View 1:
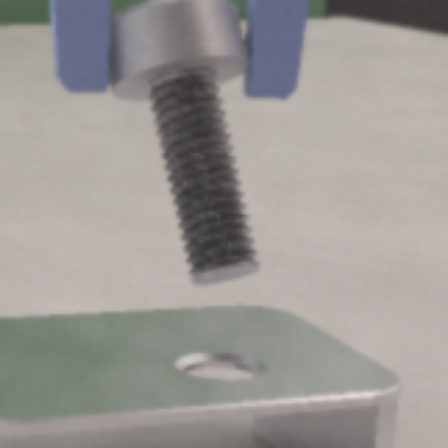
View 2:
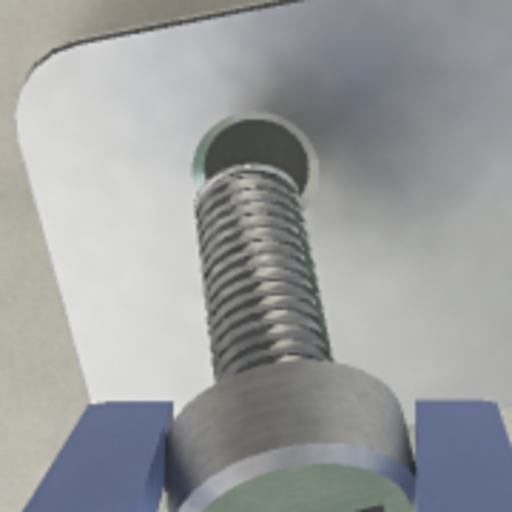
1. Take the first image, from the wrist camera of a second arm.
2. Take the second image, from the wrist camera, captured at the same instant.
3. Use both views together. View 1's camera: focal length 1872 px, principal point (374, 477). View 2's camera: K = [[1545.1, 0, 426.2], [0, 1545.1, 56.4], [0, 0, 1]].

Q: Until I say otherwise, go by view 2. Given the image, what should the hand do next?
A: Tilt the held piece's back end 17° to the left and 21° nearer to the camera, pivoting on its leading end. Move the held piece 2 mm further from the camera. Then push it straight in.
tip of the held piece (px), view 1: (226, 276)
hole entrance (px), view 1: (221, 365)
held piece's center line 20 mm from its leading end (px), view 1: (193, 131)
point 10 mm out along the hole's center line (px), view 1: (225, 294)
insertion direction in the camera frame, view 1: [-0.07, 0.94, 0.33]
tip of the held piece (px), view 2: (246, 200)
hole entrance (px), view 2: (255, 172)
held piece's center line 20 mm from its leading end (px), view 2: (273, 369)
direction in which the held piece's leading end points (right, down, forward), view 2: [-0.20, -0.62, 0.76]
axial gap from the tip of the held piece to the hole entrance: 13 mm
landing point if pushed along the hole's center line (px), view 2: (258, 156)
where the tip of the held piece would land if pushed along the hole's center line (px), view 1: (221, 369)
